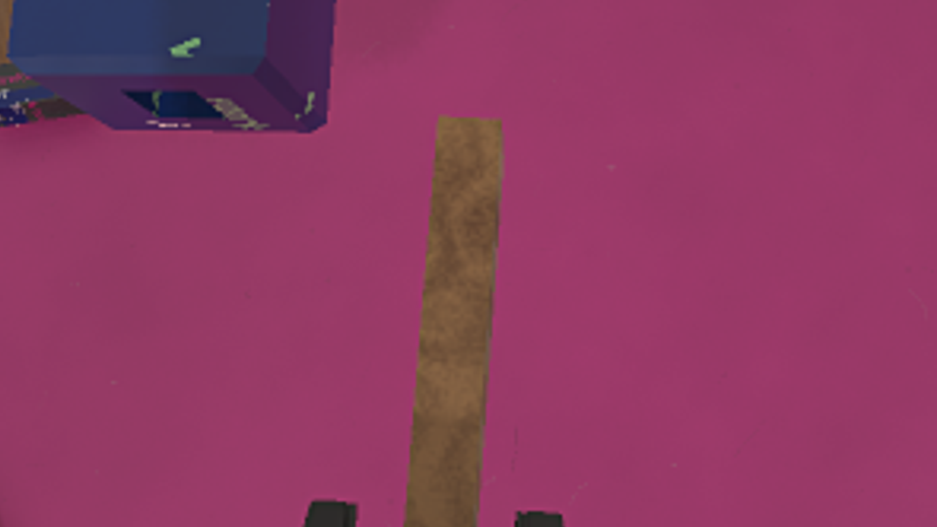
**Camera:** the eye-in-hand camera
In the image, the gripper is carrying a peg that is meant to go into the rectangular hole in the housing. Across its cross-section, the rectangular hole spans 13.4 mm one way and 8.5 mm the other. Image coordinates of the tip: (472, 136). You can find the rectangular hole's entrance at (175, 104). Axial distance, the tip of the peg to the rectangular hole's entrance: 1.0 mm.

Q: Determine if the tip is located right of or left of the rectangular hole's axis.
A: right
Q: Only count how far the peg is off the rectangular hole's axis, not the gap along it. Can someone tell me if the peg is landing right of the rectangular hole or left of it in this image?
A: It's landing right of it.
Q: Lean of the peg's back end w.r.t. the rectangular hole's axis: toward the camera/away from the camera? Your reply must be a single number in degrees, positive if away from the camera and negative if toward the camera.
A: -8
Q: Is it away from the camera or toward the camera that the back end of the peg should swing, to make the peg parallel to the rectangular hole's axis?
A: away
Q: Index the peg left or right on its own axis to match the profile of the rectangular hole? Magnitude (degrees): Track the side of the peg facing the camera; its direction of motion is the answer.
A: 3° left
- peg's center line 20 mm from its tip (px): (458, 310)
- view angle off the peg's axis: 70°
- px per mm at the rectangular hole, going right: 9.0
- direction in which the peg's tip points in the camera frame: [0.07, -0.96, 0.26]
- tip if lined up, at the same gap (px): (174, 114)
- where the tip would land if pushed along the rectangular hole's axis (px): (472, 127)
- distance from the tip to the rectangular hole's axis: 33.2 mm
